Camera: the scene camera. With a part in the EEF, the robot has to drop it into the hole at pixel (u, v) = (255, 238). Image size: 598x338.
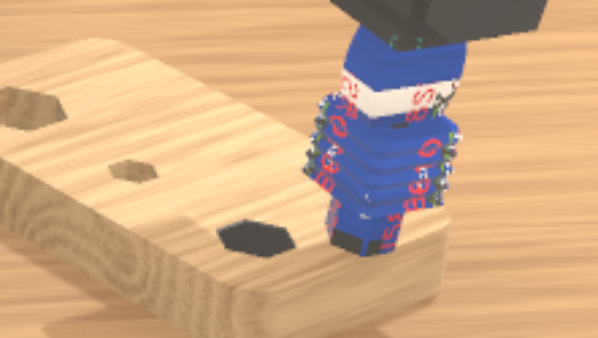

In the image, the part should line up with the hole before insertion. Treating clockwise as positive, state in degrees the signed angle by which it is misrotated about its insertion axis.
+7.8°

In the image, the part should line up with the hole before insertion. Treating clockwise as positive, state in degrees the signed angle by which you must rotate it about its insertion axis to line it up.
-7.8°

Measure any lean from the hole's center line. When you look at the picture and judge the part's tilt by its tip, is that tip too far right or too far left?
The tip is too far left.

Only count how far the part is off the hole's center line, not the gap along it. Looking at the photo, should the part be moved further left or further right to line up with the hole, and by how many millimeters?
Further left, 17.6 mm

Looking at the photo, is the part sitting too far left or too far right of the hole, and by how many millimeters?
Too far right, 17.6 mm

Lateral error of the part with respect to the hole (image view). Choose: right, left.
Right
